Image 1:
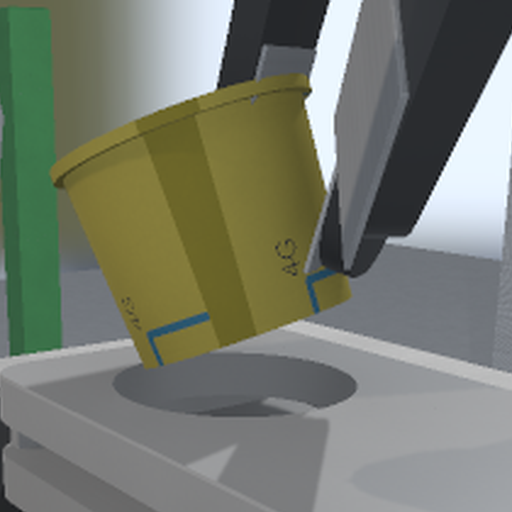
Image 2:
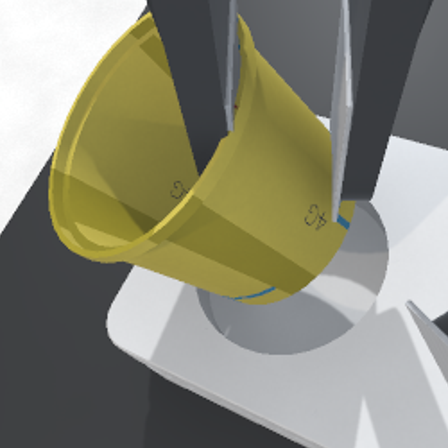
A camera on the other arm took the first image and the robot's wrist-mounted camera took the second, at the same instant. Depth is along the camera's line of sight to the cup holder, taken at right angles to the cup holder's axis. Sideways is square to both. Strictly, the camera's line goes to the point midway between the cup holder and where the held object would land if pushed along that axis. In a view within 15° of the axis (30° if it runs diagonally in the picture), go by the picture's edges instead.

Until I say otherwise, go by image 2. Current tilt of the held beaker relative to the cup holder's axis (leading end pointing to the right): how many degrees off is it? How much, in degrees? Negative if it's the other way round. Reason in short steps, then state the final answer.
Leading end at (276, 215)
30 mm back along its center line: (155, 135)
If it were straight, that would be at (219, 114)
The difference has a component of 66.7 px to the left
At about 6.7 px/mm, that's 66.7 / 6.7 = 10.0 mm
Its tail end leans asin(10.0 / 30) = 19° that way, so its leading end points to the right
Answer: +19

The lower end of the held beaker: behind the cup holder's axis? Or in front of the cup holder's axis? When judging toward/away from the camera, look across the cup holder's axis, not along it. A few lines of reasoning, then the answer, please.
Image 2: leading end at (276, 215), cup holder at (288, 259)
Image 1: leading end at (247, 332), cup holder at (234, 381)
Let g be the gap along the axis, d the offset away from image 2's camera, and s the offset to the right in image 2
s ≈ 2.2 mm
In image 2 it looks 8.1 mm out along the axis: 0.5 g + 0.86 d - 0.01 s = 8.1
In image 1 it looks 7.9 mm out along the axis: 0.97 g + 0.26 d + 0.01 s = 7.9
Solving: g = 6.6 mm, d = 5.6 mm
Answer: behind

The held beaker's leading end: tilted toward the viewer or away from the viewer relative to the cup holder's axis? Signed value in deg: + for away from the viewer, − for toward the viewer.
-10

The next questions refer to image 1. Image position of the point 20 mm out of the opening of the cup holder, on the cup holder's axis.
(236, 253)

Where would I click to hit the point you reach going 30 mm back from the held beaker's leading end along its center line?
(185, 151)

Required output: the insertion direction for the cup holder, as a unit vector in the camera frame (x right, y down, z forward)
[0.01, 0.95, 0.30]

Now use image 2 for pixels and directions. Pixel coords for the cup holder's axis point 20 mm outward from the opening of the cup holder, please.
(256, 207)

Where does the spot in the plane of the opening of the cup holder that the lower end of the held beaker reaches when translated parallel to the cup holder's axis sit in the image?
(285, 232)

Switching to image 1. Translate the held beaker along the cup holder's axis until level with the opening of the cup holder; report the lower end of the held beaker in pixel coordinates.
(246, 372)
